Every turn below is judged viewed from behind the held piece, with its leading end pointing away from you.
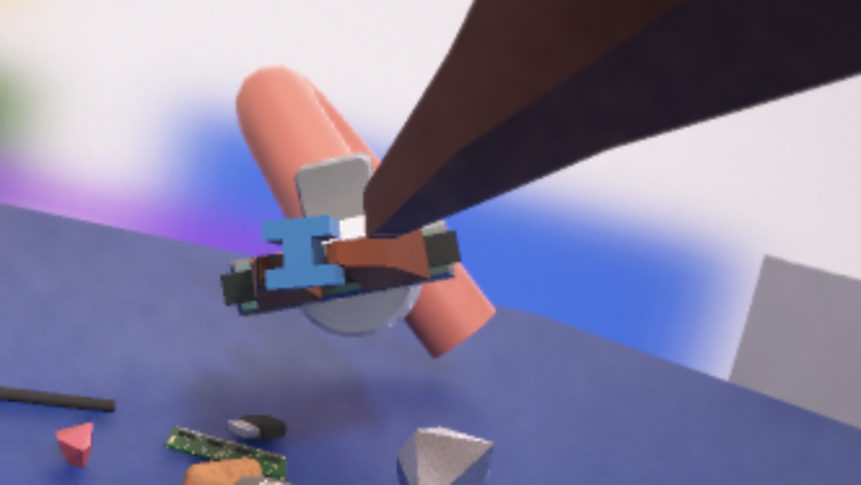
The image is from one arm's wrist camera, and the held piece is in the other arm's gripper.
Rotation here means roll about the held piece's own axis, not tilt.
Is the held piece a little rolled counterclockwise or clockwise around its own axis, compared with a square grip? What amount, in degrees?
5.7 degrees counterclockwise
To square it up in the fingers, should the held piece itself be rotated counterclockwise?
No
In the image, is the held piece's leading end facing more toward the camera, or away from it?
Toward
